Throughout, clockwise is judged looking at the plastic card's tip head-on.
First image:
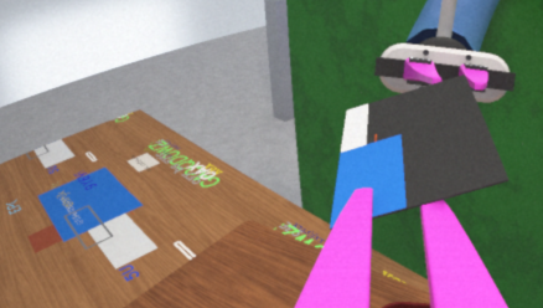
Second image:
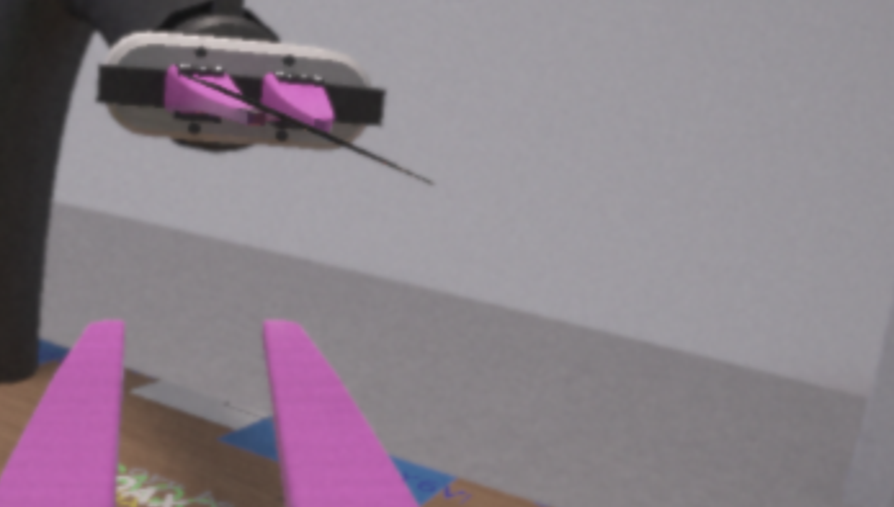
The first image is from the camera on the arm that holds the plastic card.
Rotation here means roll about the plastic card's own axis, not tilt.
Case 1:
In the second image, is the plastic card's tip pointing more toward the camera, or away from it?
toward
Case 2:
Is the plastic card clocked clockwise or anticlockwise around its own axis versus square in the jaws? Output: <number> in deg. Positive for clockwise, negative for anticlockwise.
19
